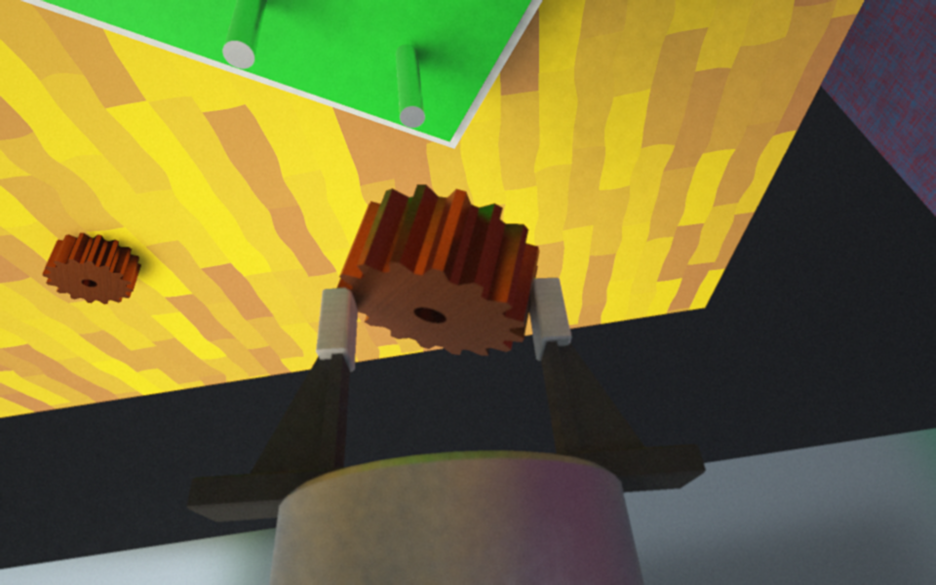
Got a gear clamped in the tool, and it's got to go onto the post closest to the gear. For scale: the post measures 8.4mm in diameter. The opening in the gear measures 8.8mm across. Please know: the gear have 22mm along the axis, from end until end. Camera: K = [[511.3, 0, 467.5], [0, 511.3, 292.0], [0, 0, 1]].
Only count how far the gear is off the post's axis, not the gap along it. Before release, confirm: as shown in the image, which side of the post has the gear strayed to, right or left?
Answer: Right
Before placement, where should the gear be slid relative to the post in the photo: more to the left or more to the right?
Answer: It should be slid more to the left.
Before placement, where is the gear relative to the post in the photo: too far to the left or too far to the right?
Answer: It's too far to the right.
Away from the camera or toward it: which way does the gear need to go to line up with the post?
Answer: toward
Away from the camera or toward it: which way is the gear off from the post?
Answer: away
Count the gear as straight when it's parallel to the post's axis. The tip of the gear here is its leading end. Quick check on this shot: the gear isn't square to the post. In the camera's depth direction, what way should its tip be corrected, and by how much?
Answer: Away from the camera, 6.9°
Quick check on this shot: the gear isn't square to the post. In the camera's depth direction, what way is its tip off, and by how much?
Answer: Toward the camera, 6.9°
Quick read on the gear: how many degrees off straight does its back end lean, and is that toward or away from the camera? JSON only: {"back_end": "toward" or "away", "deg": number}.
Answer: {"back_end": "away", "deg": 6.9}
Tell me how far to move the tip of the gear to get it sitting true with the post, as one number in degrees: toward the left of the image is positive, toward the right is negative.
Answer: 19.9°
